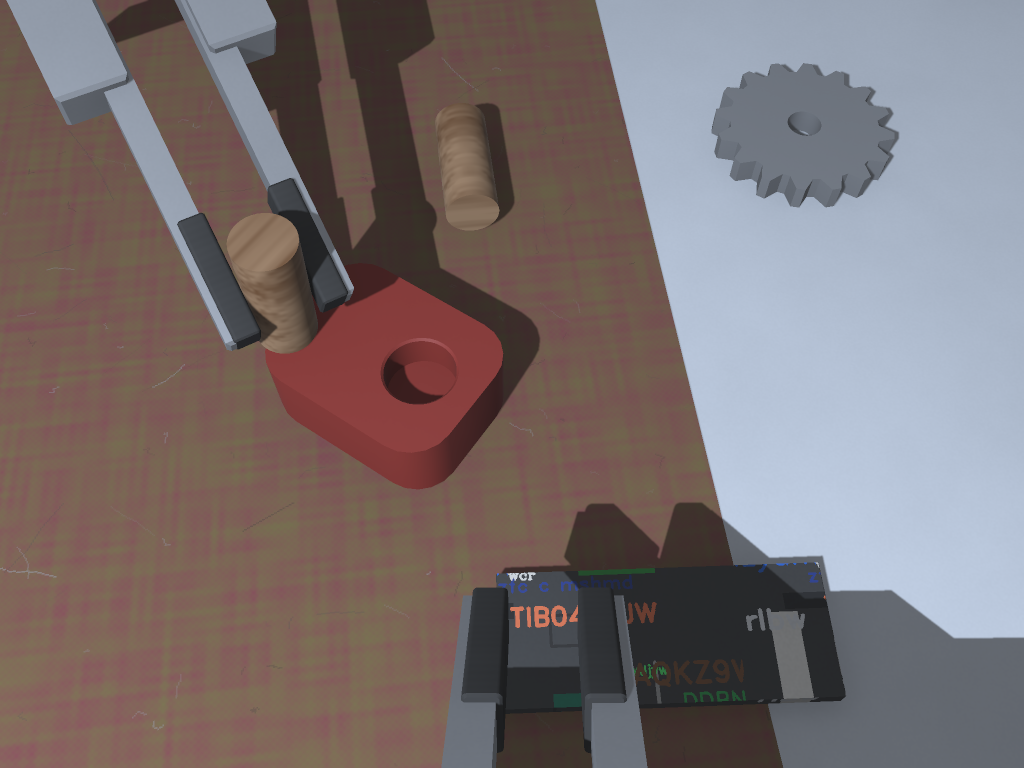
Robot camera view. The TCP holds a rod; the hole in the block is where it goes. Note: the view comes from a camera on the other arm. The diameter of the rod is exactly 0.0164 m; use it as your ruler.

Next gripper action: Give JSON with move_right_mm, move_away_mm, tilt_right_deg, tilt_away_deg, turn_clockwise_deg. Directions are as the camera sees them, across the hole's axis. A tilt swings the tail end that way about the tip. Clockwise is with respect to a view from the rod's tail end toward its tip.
{"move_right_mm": 30.7, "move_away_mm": -22.8, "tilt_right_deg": -2, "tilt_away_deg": 5, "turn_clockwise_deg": 0}
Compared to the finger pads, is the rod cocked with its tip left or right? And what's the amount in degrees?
0°
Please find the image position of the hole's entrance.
(419, 370)
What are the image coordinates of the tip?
(286, 326)
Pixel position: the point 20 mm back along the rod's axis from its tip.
(275, 285)
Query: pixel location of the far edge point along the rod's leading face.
(281, 301)
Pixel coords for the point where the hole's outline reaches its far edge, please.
(411, 341)
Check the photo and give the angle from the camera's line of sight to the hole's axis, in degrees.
32
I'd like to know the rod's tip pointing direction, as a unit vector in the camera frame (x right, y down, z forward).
[-0.06, 0.45, 0.89]
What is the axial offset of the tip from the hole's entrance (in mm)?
1
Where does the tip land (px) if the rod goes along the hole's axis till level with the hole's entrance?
(287, 328)
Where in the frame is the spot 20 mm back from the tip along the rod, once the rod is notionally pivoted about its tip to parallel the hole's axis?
(271, 281)
